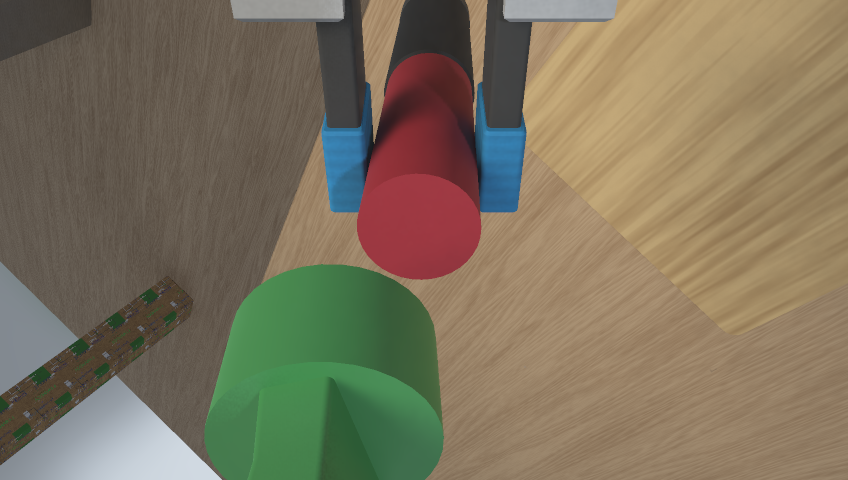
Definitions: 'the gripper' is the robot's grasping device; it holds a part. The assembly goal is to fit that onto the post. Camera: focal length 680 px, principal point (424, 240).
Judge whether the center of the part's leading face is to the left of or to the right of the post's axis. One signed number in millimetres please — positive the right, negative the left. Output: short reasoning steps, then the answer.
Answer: Leading end at (335, 342), post at (418, 229)
Gap along the axis ≈ 19.7 mm
Pushed straight on, it lands at (352, 260)
Its miss has a component of 60.8 px to the left
Scale that way ≈ 6.36 px/mm
Offset = 60.8 / 6.36 = 9.6 mm
Answer: -9.6
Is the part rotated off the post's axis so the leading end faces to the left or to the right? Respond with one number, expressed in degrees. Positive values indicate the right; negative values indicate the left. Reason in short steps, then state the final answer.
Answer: Leading end at (335, 342)
10 mm back along its center line: (329, 399)
If it were straight, that would be at (323, 396)
The difference has a component of 6.8 px to the right
At about 8.12 px/mm, that's 6.8 / 8.12 = 0.8 mm
Its rear end leans asin(0.8 / 10) = 5° that way, so its leading end points to the left
Answer: -5
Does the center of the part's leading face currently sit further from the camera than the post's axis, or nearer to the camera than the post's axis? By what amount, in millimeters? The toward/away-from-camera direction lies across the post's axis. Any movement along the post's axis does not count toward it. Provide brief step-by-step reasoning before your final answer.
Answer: Leading end at (335, 342), post at (418, 229)
Gap along the axis ≈ 19.7 mm
Pushed straight on, it lands at (352, 260)
Its miss has a component of 40.2 px further from the camera
Scale that way ≈ 5.29 px/mm
Offset = 40.2 / 5.29 = 7.6 mm
Answer: 7.6 mm further
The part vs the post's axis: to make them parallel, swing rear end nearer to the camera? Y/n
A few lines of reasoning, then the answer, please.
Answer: Leading end at (335, 342)
10 mm back along its center line: (329, 399)
If it were straight, that would be at (323, 396)
The difference has a component of 2.5 px further from the camera
At about 5.71 px/mm, that's 2.5 / 5.71 = 0.4 mm
Its rear end leans asin(0.4 / 10) = 2° that way, so its leading end points nearer to the camera
Answer: yes
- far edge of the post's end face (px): (409, 278)
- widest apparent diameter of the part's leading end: 203 px
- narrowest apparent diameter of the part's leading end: 145 px
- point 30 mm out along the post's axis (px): (408, 364)
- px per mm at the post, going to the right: 6.5
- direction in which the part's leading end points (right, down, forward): [-0.04, -0.59, 0.81]
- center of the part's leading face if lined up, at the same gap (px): (412, 309)
